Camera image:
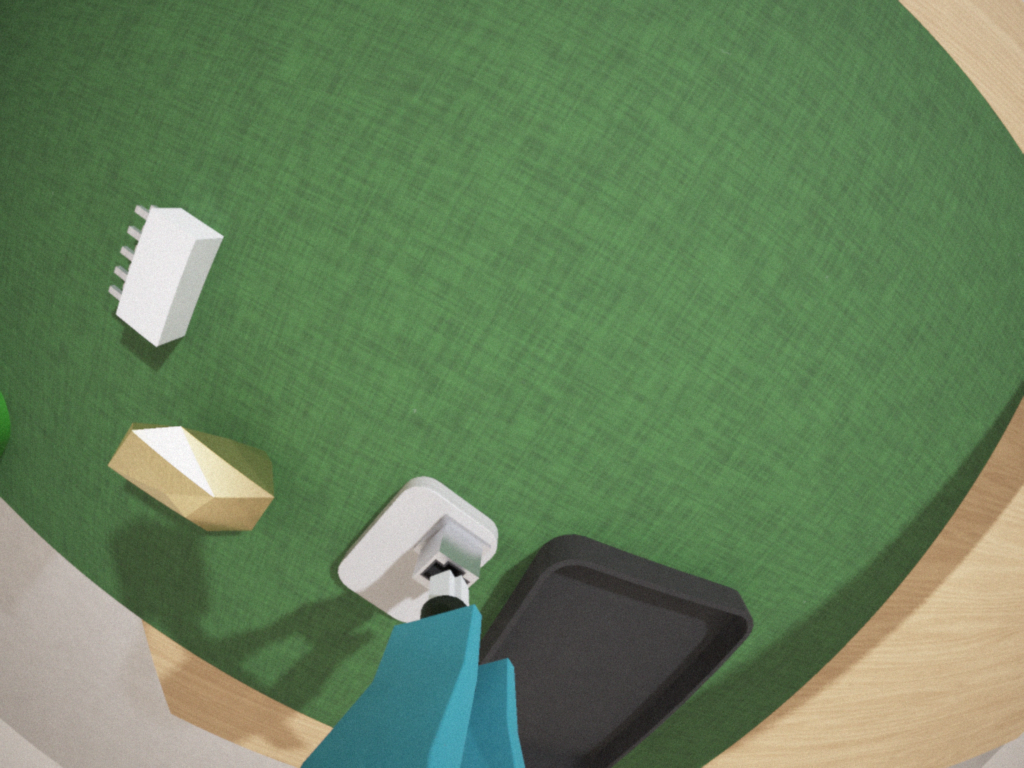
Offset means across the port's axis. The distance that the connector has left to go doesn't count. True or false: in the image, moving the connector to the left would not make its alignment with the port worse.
True

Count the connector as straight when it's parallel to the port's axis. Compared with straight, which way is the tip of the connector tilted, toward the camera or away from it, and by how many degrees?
Away from the camera, 7°

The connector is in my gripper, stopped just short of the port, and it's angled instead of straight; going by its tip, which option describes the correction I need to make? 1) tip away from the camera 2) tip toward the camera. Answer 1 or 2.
2

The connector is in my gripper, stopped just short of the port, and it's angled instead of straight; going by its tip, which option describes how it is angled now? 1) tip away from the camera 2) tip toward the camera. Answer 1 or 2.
1

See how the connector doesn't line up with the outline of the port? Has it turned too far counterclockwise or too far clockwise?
clockwise

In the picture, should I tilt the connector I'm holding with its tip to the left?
No

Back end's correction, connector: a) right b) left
b

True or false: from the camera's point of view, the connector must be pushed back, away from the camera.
True

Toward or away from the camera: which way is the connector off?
Toward the camera
